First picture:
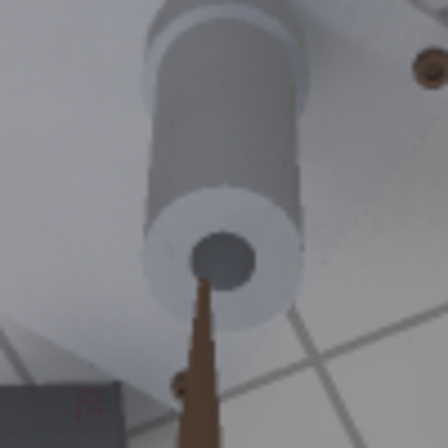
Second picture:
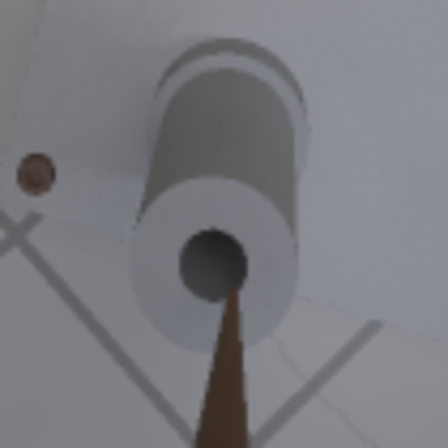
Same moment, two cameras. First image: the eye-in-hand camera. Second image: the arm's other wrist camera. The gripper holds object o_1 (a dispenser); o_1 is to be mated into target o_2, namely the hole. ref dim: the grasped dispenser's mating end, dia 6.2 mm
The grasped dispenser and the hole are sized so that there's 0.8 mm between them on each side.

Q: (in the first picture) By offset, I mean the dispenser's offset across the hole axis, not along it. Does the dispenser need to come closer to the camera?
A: No.

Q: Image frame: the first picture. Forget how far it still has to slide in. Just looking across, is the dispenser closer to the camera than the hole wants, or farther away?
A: closer

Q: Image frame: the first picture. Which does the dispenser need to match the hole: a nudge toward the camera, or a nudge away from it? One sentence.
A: It needs a nudge away from the camera.

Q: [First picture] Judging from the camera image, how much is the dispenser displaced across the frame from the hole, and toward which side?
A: 2.2 mm toward the left
